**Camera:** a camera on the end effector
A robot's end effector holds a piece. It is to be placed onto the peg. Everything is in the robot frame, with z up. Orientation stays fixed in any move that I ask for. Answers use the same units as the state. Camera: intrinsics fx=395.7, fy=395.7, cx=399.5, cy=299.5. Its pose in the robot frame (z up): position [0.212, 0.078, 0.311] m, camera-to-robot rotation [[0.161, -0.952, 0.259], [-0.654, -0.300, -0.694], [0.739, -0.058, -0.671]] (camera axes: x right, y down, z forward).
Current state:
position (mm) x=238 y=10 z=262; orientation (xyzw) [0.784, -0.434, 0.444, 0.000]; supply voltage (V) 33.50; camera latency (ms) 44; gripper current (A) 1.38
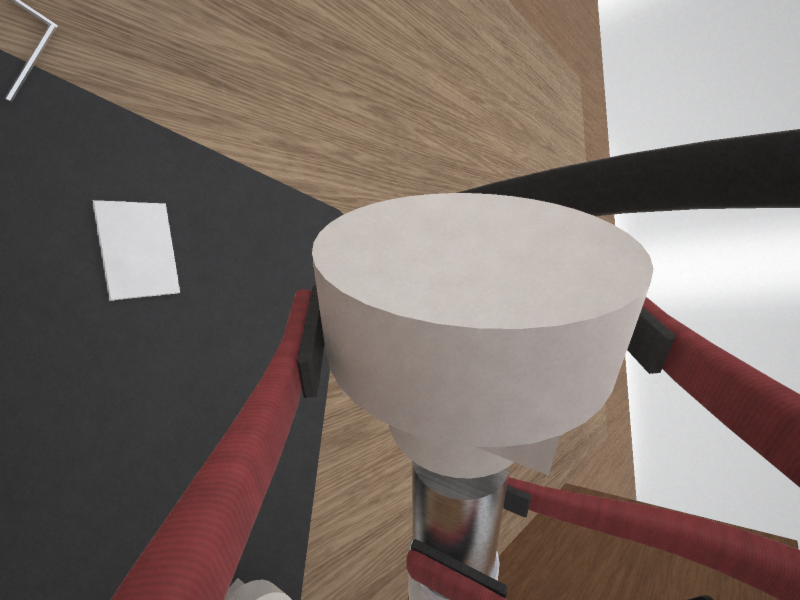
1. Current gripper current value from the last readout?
1.38 A

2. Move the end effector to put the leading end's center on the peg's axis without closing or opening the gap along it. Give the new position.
x=237 y=10 z=263

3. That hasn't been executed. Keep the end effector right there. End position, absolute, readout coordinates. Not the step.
x=238 y=10 z=262
